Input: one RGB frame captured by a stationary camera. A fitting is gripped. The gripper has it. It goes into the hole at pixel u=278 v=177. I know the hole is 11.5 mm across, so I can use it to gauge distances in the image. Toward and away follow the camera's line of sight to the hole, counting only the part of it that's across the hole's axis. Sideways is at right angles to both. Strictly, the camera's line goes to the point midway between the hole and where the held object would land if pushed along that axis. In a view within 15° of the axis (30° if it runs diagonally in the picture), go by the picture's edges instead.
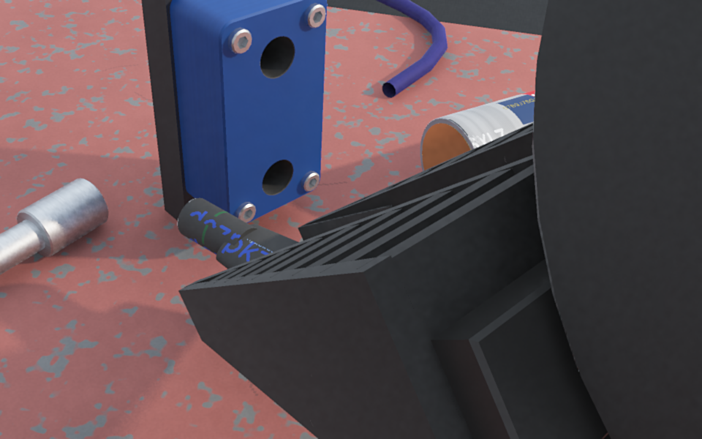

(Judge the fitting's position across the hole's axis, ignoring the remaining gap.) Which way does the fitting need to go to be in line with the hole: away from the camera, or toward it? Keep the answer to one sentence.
It needs to go away from the camera.
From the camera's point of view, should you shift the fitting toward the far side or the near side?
The far side
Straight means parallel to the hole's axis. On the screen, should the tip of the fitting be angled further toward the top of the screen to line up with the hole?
Yes
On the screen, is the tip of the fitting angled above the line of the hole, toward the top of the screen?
No
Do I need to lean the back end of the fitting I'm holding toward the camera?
Yes.
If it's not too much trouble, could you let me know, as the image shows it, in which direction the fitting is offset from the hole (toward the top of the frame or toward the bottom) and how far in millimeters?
Toward the bottom of the frame, 23.1 mm
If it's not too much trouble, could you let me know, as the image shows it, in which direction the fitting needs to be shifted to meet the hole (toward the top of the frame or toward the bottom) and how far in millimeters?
Toward the top of the frame, 23.1 mm
